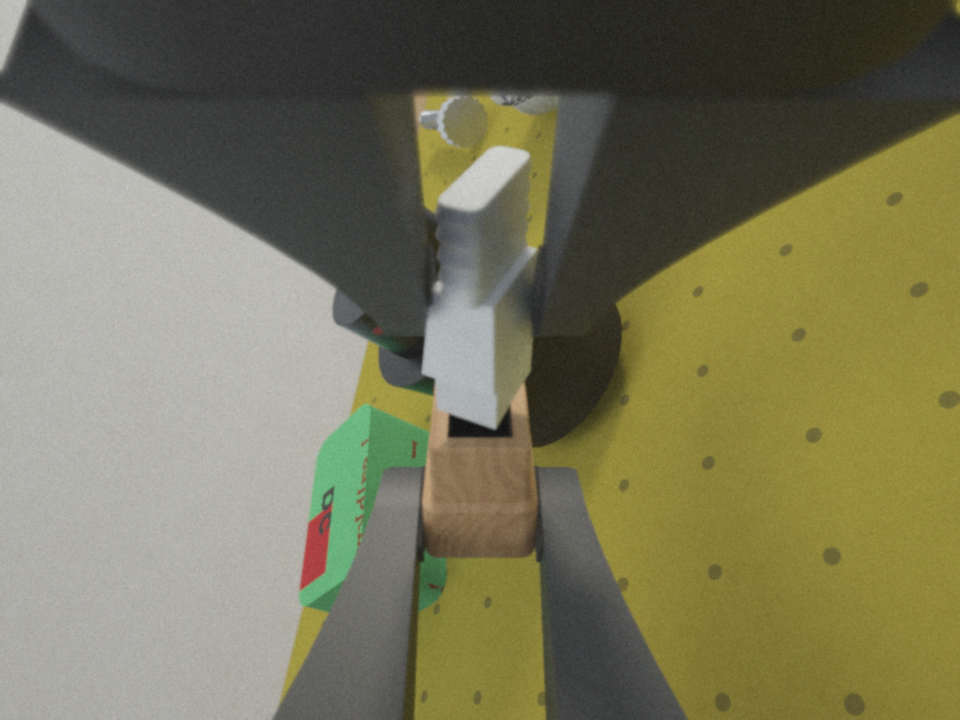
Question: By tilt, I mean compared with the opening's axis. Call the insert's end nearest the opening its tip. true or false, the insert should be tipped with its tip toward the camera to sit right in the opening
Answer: true
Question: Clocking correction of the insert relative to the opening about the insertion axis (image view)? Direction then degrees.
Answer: CCW 25 deg
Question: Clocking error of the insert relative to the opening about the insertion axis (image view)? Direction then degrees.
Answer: CW 25 deg
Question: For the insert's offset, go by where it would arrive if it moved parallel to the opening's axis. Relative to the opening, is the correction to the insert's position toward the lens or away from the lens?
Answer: Away from the lens
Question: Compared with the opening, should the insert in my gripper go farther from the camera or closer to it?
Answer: It should go farther from the camera.
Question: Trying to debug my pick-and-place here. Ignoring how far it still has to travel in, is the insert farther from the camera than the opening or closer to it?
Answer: Closer
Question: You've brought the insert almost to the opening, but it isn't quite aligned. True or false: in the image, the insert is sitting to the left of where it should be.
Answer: False
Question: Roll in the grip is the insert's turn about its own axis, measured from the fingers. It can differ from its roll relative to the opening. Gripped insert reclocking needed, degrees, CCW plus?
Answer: +25°
